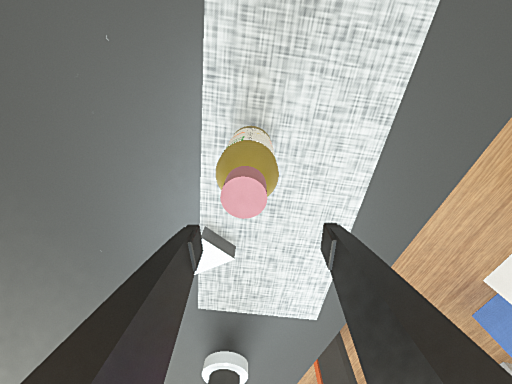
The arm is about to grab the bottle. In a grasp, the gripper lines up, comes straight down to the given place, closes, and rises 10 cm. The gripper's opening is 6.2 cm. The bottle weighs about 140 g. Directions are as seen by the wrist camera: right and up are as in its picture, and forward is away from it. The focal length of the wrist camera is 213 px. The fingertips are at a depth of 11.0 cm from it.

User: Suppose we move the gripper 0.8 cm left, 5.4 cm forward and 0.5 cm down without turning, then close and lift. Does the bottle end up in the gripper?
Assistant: No.

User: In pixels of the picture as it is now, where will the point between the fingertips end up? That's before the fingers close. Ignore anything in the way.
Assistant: (249, 228)

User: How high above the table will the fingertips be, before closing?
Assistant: 10.6 cm

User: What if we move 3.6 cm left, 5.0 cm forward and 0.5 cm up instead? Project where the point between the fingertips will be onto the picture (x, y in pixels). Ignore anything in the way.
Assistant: (212, 216)

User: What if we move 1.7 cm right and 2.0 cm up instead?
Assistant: (293, 199)

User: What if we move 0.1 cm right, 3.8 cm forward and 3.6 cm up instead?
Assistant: (261, 173)

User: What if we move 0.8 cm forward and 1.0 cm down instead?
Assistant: (261, 252)

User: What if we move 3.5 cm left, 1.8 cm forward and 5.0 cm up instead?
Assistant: (202, 147)

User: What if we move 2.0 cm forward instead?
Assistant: (260, 230)

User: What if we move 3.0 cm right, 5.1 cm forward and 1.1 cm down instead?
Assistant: (299, 236)

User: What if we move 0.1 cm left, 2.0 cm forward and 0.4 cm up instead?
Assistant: (258, 224)
